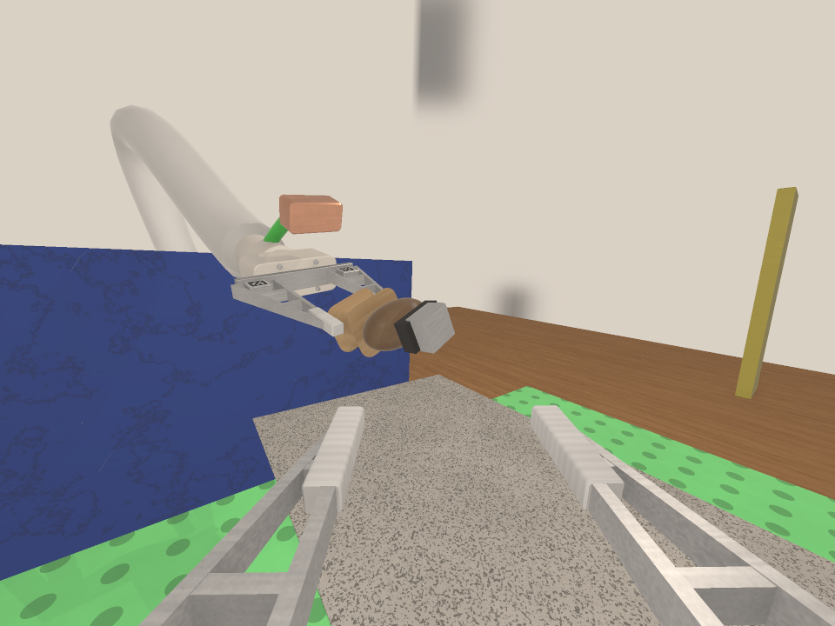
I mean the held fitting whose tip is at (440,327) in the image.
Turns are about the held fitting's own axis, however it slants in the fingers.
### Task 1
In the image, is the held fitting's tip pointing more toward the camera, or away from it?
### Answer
toward
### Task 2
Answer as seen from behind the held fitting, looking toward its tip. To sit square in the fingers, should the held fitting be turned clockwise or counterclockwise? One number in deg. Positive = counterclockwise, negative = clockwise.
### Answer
16
